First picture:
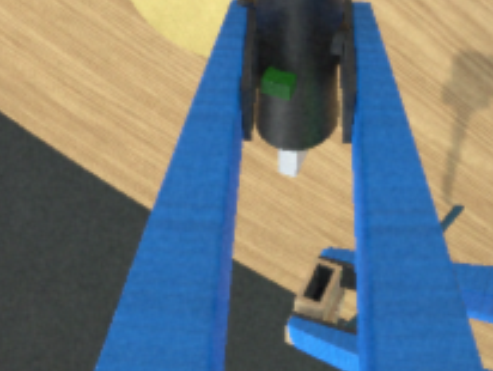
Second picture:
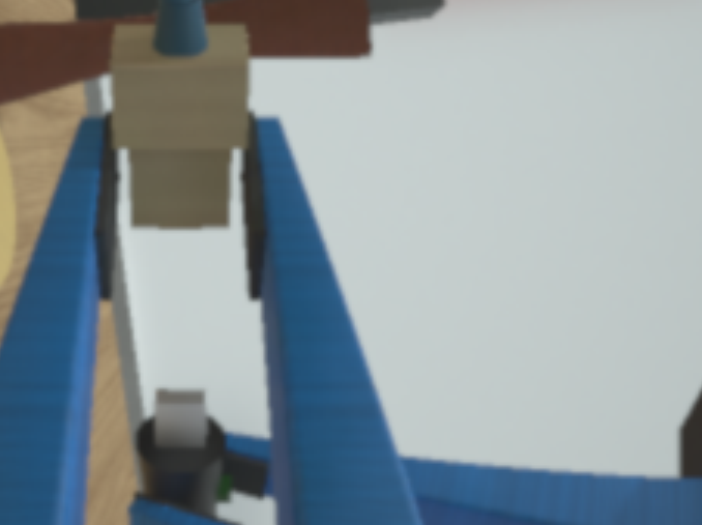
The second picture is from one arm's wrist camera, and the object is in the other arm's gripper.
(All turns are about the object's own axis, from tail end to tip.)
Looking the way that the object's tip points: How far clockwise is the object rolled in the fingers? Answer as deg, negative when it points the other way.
19

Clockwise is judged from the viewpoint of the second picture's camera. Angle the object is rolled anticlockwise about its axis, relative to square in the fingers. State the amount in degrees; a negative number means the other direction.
19
